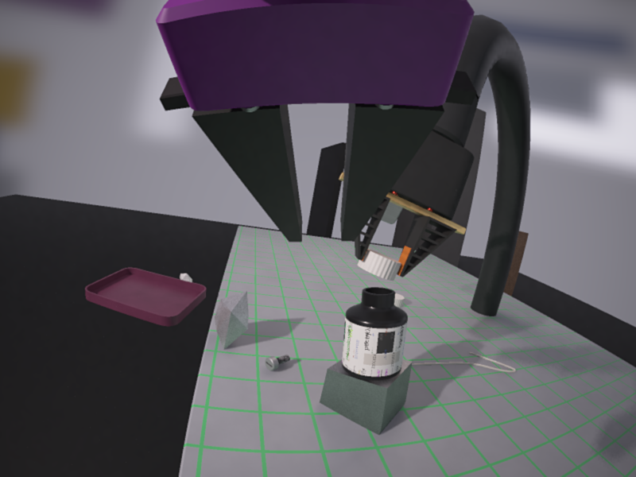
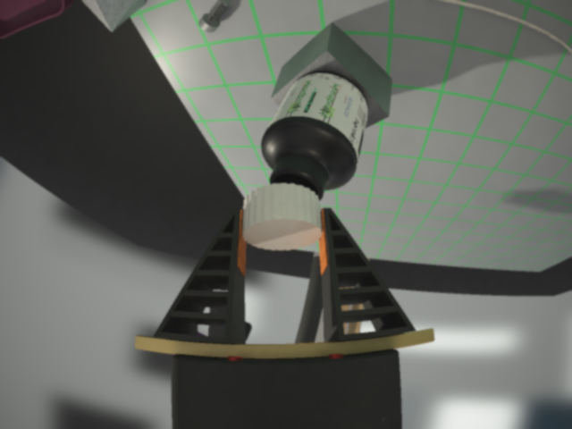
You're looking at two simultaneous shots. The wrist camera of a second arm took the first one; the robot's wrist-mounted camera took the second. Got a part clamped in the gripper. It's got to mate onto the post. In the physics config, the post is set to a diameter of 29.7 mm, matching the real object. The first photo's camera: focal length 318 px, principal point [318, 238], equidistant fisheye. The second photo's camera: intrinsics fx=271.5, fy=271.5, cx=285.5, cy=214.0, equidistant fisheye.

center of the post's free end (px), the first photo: [378, 290]
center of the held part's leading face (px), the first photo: [375, 272]
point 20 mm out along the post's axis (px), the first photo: [380, 268]
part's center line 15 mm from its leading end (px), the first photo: [382, 257]
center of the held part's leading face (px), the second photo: [281, 204]
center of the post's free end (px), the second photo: [295, 188]
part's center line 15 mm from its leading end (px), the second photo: [282, 233]
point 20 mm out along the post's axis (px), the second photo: [283, 221]
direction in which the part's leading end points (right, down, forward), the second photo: [-0.03, -0.89, 0.46]
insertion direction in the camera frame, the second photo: [0.32, -0.83, 0.46]
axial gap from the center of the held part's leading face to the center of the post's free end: 1.51 cm
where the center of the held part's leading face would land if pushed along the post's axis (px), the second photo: [291, 179]
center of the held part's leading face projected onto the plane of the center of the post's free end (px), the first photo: [374, 288]
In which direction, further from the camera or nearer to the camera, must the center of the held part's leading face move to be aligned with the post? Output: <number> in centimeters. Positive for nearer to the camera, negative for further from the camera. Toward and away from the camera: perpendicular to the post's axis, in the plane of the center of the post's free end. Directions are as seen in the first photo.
0.61
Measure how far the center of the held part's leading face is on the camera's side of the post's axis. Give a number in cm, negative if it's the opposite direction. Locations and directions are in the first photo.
-0.61
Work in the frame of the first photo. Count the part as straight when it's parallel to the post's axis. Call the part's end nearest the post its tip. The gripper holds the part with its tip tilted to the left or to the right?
The tip is tilted to the left.
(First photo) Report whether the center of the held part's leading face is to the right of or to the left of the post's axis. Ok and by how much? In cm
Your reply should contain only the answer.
left, 0.40 cm
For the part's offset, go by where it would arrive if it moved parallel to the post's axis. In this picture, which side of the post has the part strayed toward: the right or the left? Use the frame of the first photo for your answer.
It has strayed toward the left.
